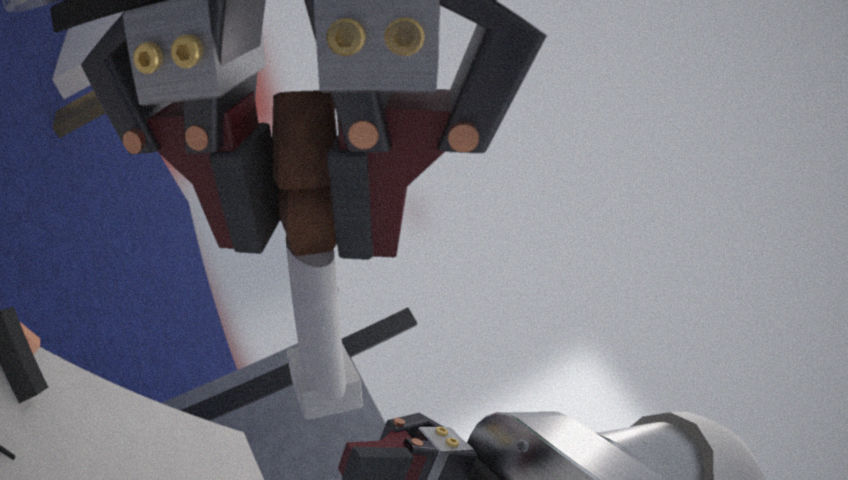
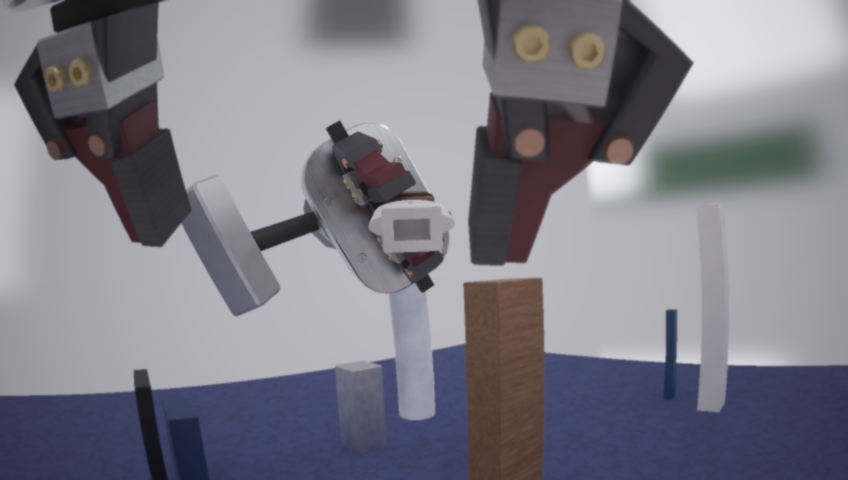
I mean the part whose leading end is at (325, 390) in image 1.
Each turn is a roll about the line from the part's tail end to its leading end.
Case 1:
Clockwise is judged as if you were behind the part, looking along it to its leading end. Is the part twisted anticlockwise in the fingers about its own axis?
Yes

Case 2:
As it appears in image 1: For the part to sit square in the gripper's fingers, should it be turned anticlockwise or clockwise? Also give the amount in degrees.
27° clockwise

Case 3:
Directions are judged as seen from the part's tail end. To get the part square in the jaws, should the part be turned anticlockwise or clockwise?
Clockwise

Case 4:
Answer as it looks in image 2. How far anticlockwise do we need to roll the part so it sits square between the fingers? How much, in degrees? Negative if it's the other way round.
27
